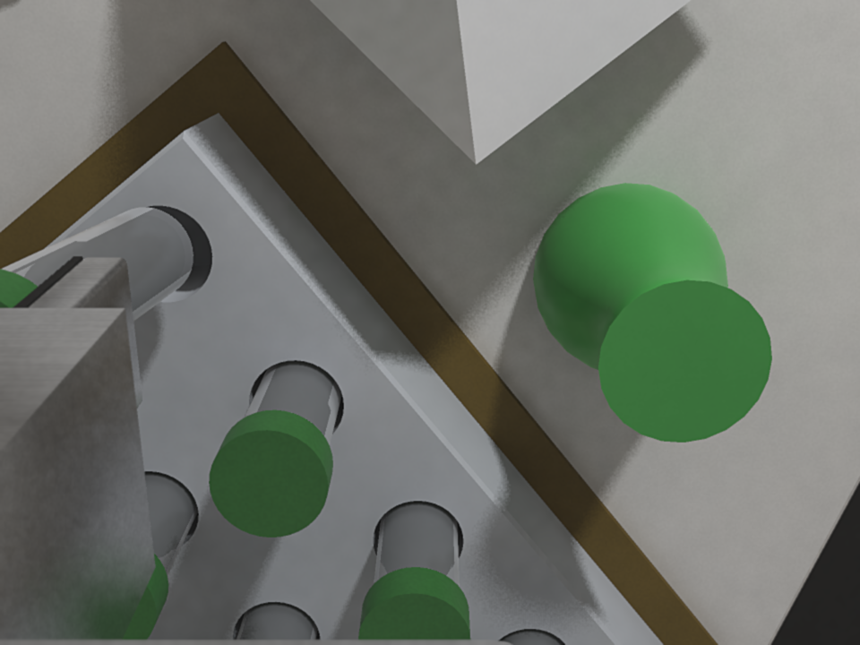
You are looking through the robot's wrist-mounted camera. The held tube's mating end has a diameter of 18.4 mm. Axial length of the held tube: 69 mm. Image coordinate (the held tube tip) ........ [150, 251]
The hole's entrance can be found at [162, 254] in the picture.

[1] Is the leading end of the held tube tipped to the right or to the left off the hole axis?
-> Right

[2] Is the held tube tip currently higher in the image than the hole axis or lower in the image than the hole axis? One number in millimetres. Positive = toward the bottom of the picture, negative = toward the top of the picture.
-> -2.7

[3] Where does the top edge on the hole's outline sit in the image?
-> [158, 205]

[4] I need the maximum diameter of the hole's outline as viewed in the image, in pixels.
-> 103 px

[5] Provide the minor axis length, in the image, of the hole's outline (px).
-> 93 px

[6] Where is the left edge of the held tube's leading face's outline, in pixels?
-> [111, 250]

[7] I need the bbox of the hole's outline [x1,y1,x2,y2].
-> [112, 205, 212, 302]

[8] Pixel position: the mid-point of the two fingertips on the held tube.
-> [11, 330]

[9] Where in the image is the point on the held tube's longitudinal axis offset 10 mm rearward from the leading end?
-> [131, 262]

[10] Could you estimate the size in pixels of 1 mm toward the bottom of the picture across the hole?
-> 4.6

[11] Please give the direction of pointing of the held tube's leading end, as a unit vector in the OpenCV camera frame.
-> [0.10, -0.29, 0.95]

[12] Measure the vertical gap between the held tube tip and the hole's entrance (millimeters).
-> 8.1 mm

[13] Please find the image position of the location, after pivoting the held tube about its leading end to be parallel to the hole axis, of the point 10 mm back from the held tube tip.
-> [136, 263]

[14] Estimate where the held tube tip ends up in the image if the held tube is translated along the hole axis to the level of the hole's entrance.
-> [161, 242]
